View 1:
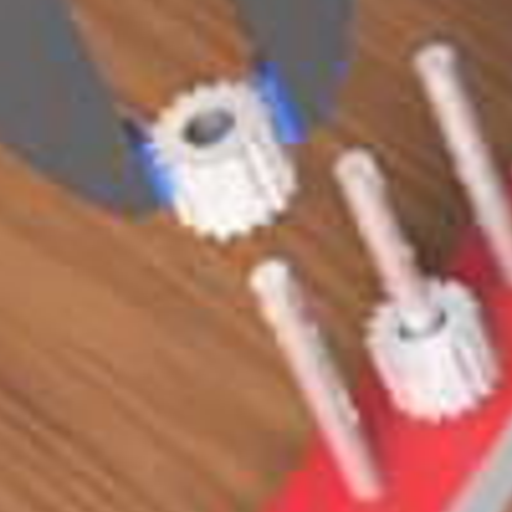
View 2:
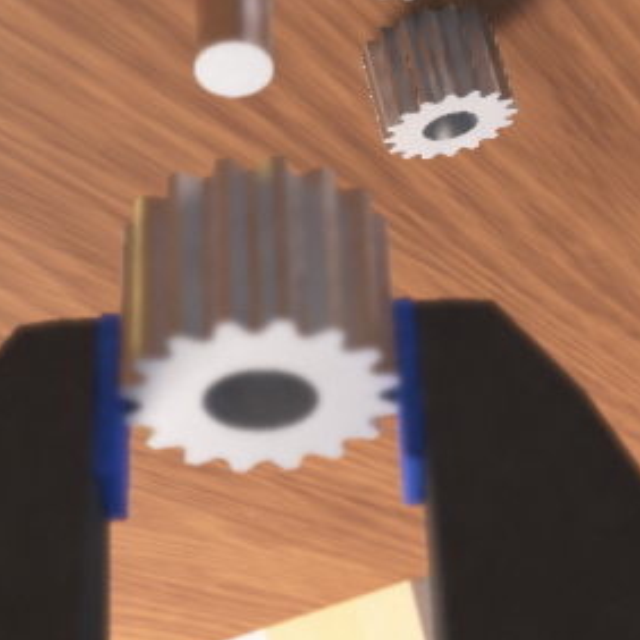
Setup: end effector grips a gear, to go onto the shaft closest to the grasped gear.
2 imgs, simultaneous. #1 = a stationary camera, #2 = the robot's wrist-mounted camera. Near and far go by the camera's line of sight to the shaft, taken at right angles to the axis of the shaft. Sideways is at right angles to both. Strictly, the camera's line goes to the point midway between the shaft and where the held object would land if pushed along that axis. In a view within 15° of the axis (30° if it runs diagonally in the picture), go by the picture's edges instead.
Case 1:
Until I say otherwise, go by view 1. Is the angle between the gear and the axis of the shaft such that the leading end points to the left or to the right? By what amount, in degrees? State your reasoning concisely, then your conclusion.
Leading end at (238, 190)
10 mm back along its center line: (218, 148)
If it were straight, that would be at (217, 147)
The difference has a component of 0.2 px to the right
At about 6.25 px/mm, that's 0.2 / 6.25 = 0.0 mm
Its back end leans asin(0.0 / 10) = 0° that way
Answer: 0 deg
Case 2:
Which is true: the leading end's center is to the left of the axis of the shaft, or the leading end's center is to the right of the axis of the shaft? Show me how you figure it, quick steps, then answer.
Leading end at (238, 190), shaft at (268, 276)
Gap along the axis ≈ 19.0 mm
Pushed straight on, it lands at (275, 269)
Its miss has a component of 9.0 px to the right
Scale that way ≈ 6.04 px/mm
Offset = 9.0 / 6.04 = 1.5 mm
Answer: Right
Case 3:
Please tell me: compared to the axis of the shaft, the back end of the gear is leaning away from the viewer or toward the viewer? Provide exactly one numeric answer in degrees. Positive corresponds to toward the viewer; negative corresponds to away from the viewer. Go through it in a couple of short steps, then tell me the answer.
If it were straight, the gear would be seen about 49° from end-on
It's seen about 48° from end-on
Its back end leans 49 - 48 = 1° toward the viewer, so its leading end points away from the viewer
Answer: 1
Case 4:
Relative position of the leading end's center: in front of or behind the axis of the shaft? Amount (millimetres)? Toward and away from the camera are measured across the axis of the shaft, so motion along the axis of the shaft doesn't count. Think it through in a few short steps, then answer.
View 1: leading end at (238, 190), shaft at (268, 276)
View 2: leading end at (255, 240), shaft at (234, 69)
Let g be the gap along the axis, d the offset away from view 1's camera, and s the offset to the right in view 1
s ≈ 1.5 mm
In view 1 it looks 14.7 mm out along the axis: 0.74 g + 0.67 d = 14.7
In view 2 it looks 13.2 mm out along the axis: 0.73 g - 0.68 d - 0.01 s = 13.2
Solving: g = 19.0 mm, d = 1.0 mm
Answer: 1.0 mm behind
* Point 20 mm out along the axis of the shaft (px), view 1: (229, 193)
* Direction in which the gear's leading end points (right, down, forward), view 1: [0.27, 0.65, 0.71]
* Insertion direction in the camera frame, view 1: [0.28, 0.66, 0.70]
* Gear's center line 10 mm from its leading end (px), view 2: (258, 346)
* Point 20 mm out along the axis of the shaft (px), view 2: (237, 258)
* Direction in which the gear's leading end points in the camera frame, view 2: [-0.05, -0.83, 0.55]
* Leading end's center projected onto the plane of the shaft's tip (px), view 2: (251, 62)
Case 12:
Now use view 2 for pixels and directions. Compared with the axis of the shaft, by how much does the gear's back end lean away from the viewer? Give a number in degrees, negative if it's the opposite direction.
1
